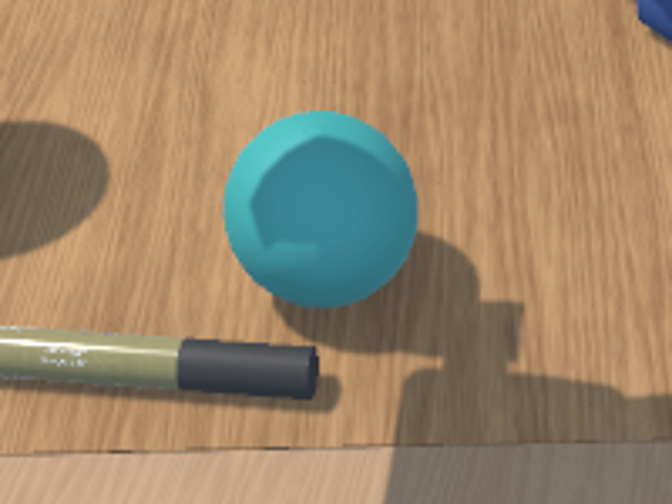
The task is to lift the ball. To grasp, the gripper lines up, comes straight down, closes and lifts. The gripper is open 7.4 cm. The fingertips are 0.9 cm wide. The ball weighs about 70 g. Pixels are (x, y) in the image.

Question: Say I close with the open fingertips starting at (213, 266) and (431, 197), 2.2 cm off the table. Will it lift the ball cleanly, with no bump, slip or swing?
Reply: Yes
